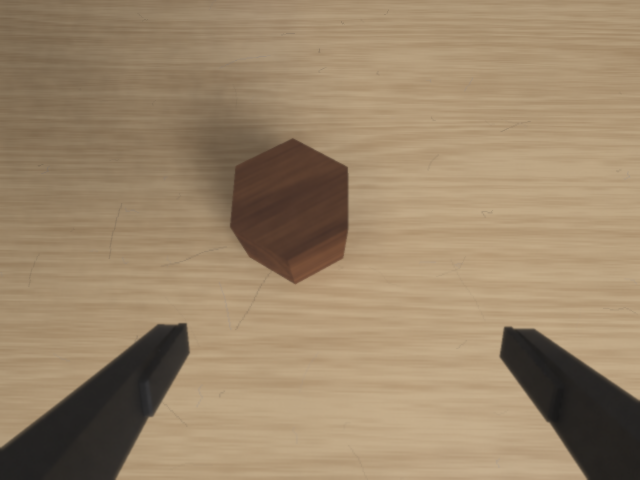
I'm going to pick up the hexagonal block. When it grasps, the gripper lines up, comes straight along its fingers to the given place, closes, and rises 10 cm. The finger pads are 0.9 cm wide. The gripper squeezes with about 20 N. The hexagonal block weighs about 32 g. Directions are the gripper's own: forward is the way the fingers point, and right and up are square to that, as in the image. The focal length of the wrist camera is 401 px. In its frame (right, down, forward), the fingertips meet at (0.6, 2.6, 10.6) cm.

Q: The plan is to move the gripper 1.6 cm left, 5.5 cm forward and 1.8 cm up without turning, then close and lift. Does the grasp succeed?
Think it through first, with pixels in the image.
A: Open fingertips: (190, 221) and (405, 222)
Their height above the table: 2.2 cm
Way in: clear.
The fingers overlap it by 2.3 cm from their tips.
Width at the pads: 3.9 cm
Once gripped, the pads press on it head-on.
Weight: about 32 g
Center of mass: (294, 216)
The pads can hold that.
Answer: Yes
